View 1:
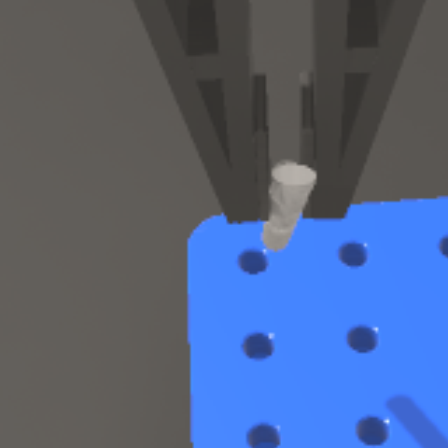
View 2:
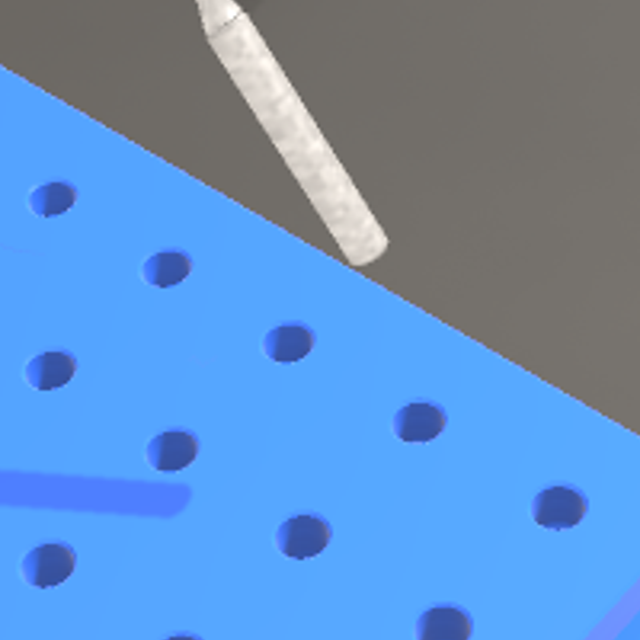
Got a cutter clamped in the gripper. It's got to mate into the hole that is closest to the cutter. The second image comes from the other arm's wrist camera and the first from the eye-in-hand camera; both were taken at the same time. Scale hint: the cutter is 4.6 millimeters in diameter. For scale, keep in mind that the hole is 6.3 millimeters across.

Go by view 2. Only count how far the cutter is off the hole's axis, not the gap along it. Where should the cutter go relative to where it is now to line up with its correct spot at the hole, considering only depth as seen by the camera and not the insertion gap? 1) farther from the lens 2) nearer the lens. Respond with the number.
1
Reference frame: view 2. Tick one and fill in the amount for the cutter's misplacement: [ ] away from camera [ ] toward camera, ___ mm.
Toward camera, 3 mm
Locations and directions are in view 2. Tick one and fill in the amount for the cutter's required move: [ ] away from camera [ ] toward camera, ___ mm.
Away from camera, 3 mm
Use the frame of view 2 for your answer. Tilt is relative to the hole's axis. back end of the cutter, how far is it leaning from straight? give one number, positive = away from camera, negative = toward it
+25.4°
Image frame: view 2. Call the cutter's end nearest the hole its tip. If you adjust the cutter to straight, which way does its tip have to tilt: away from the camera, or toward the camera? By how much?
Away from the camera, 25.4 degrees
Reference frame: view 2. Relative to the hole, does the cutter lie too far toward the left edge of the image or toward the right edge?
It lies too far toward the left edge.
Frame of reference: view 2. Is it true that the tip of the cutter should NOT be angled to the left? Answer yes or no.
no
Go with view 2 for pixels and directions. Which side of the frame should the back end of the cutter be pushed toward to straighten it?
Right
